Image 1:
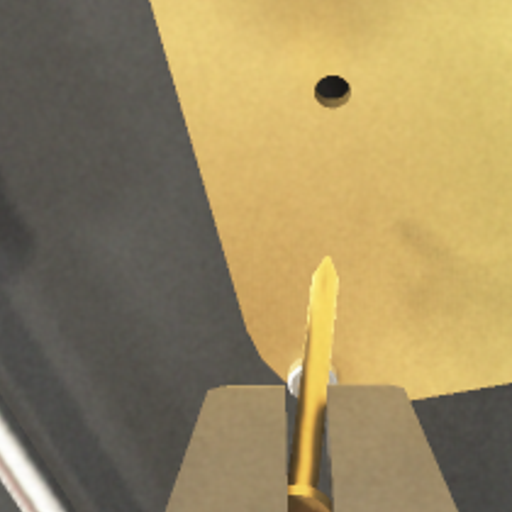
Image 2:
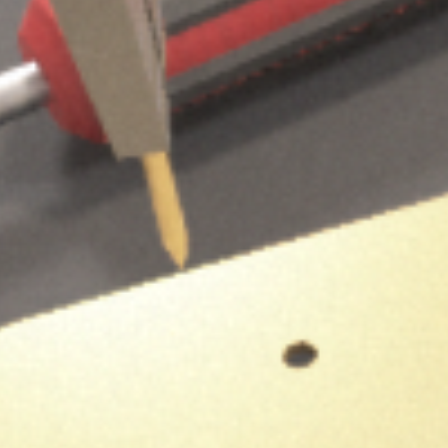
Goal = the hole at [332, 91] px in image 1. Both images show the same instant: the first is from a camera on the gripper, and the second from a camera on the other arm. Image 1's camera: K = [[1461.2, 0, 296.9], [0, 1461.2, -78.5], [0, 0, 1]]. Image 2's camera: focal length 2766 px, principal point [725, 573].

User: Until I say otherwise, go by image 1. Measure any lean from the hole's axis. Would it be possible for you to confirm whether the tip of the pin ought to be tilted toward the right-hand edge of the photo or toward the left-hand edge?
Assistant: It ought to be tilted toward the left-hand edge.
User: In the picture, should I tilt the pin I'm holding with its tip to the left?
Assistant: Yes
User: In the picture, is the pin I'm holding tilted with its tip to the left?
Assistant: No
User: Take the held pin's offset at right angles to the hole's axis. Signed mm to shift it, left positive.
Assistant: -0.7 mm
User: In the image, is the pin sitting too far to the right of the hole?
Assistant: No
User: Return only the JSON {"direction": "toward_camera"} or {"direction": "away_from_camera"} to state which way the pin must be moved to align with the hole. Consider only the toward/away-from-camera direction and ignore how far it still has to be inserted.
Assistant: {"direction": "toward_camera"}
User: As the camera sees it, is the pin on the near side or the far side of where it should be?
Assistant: the far side
